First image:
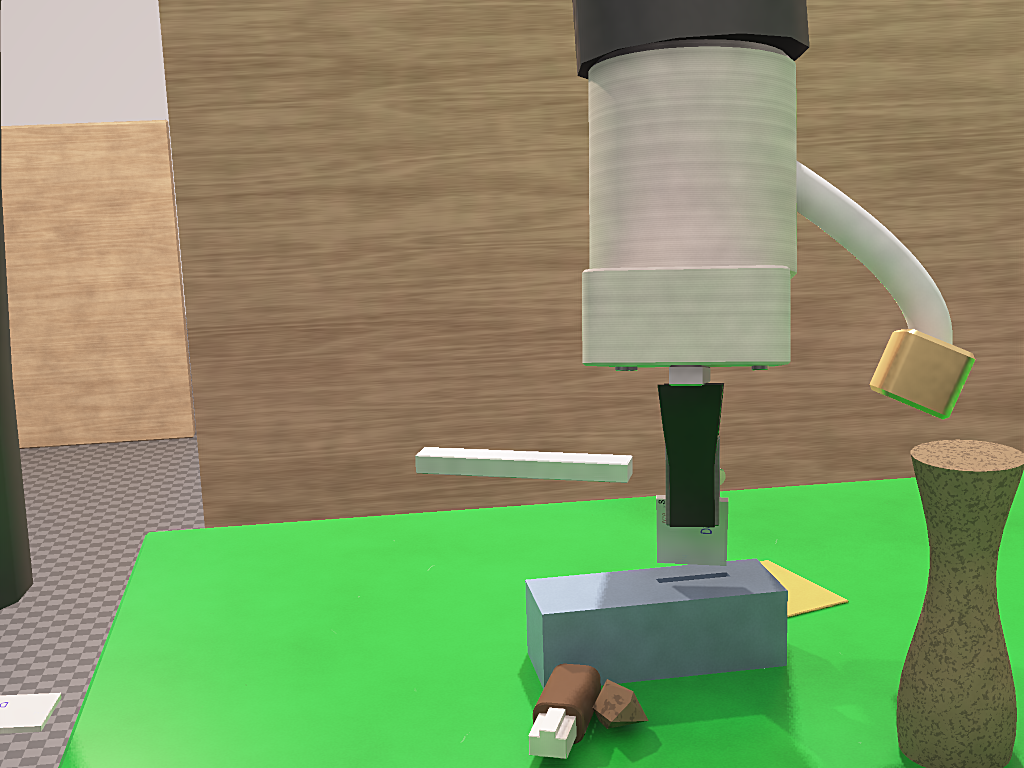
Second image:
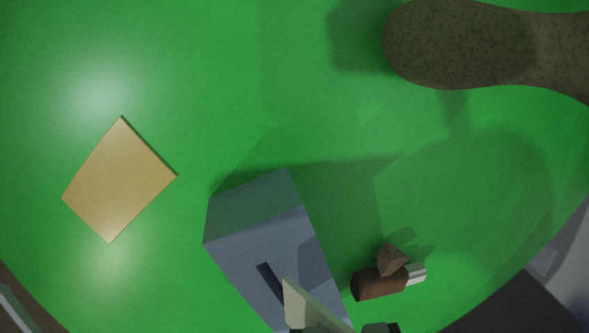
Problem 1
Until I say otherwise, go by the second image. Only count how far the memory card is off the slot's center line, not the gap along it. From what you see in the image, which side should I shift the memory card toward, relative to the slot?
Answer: The left

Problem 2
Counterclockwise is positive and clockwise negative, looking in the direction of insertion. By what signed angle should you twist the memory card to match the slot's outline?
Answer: +19°

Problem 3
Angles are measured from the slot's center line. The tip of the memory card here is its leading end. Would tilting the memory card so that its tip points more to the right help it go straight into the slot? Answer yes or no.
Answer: yes

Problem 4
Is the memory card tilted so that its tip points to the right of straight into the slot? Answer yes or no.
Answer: no

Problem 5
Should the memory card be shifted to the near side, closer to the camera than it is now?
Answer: Yes

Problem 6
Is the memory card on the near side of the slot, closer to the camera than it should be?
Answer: No
